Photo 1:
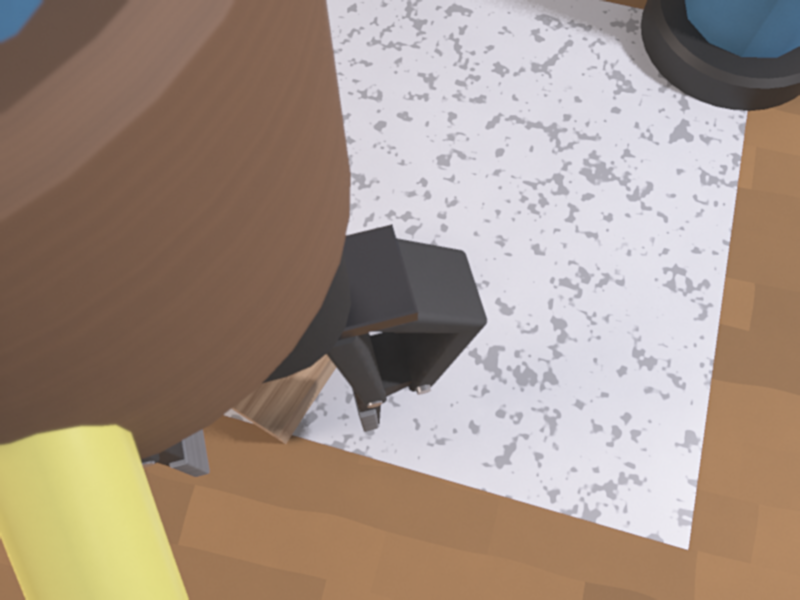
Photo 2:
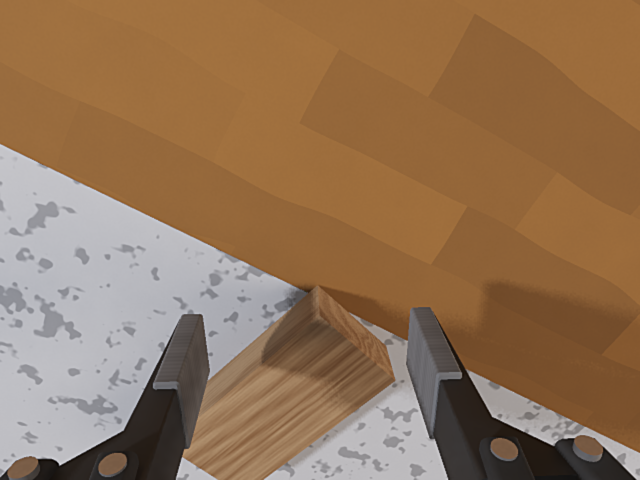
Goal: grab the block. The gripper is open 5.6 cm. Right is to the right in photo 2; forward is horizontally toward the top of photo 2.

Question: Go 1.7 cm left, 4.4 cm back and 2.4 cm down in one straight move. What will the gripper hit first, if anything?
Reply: The block
